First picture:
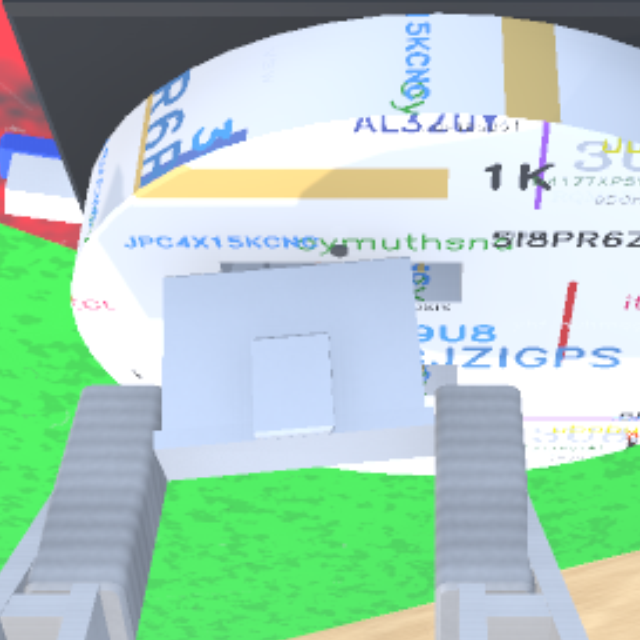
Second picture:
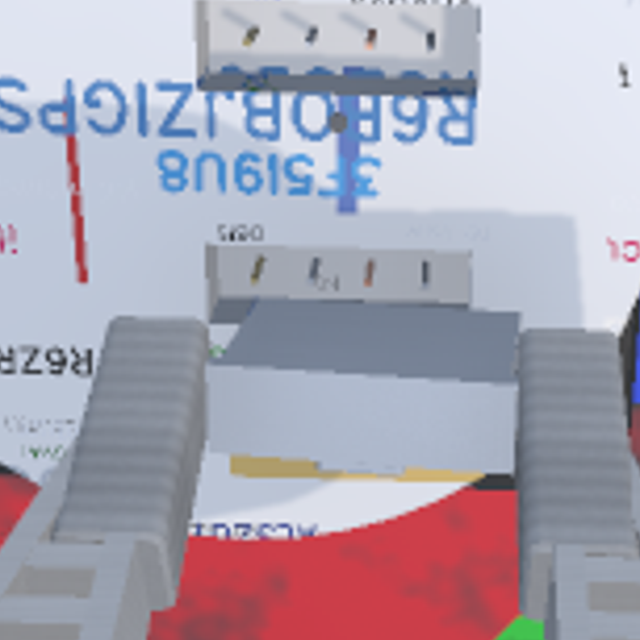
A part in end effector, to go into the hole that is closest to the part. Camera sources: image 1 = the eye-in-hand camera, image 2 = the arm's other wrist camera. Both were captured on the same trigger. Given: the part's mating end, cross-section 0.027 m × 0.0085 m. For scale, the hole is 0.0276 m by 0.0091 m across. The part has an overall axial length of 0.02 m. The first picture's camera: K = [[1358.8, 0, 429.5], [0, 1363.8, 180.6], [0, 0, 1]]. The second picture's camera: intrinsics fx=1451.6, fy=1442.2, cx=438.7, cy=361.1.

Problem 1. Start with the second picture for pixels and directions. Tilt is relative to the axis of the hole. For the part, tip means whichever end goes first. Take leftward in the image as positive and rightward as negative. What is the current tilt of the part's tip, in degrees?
-6°
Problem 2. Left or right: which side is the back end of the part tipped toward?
Left
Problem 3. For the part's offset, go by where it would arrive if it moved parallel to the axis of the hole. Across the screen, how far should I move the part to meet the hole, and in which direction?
6.1 mm to the left
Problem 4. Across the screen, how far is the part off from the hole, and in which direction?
6.1 mm to the right
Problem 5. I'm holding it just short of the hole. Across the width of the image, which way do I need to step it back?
To the left.
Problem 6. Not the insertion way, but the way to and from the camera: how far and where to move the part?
3.9 mm closer to the camera
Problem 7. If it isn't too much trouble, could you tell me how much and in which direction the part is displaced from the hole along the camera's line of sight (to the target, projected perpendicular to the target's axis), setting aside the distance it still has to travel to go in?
3.9 mm away from the camera
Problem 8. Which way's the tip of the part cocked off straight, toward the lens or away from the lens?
Away
